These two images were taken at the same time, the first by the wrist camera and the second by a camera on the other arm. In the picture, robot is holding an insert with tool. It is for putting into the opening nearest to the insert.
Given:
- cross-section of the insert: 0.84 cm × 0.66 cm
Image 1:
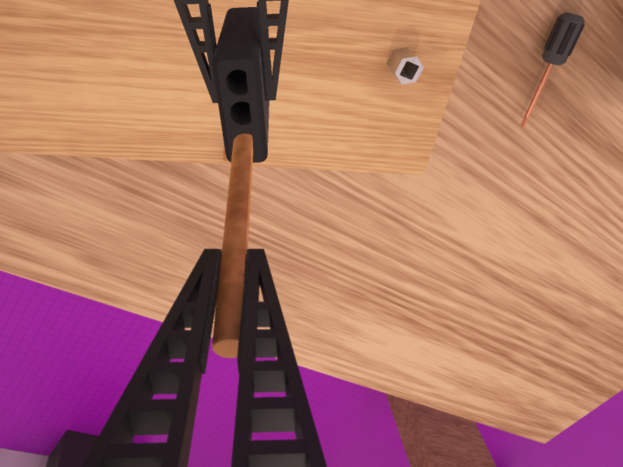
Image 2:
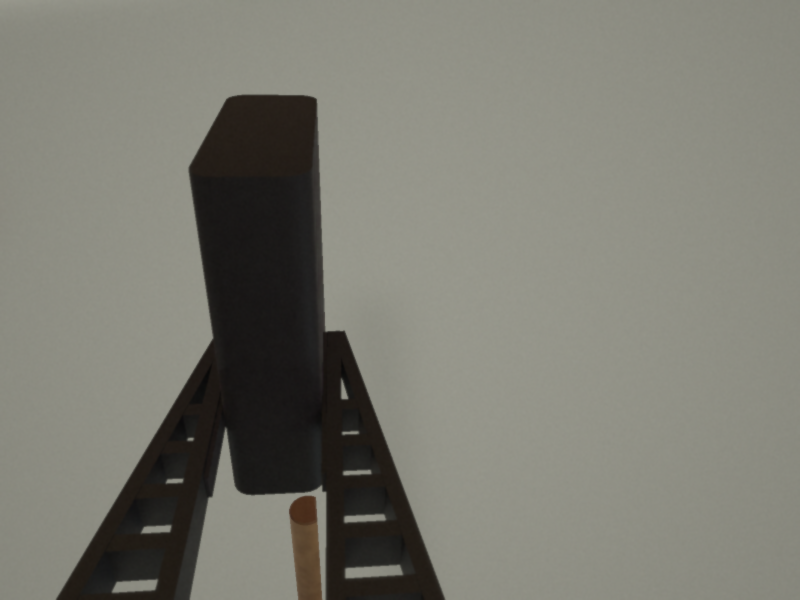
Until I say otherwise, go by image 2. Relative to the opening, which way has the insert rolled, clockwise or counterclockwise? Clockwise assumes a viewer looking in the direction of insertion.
Clockwise

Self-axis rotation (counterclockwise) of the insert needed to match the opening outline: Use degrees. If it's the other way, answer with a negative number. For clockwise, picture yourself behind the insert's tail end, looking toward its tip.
4

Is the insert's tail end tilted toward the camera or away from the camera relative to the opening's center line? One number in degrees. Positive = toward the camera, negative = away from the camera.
-6

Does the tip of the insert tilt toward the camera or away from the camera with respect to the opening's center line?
Toward

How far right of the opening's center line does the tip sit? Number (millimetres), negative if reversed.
2.6

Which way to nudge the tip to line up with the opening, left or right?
Left

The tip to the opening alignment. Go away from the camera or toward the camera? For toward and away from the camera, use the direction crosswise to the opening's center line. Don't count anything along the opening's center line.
Away

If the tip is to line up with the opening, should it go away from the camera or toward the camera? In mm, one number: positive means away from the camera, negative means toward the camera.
1.5
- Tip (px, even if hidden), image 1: [245, 143]
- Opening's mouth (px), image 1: [242, 113]
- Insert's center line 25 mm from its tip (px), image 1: [242, 189]
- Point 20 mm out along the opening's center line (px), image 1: [239, 137]
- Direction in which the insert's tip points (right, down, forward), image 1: [-0.05, -0.69, 0.72]
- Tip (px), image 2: [306, 509]
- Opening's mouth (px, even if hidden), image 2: [288, 420]
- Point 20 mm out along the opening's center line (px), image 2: [293, 484]
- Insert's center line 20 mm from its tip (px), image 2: [310, 556]
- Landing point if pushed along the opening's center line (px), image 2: [301, 423]
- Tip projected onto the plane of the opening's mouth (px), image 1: [249, 109]

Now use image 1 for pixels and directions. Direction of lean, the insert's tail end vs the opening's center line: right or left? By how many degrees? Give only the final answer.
1° right
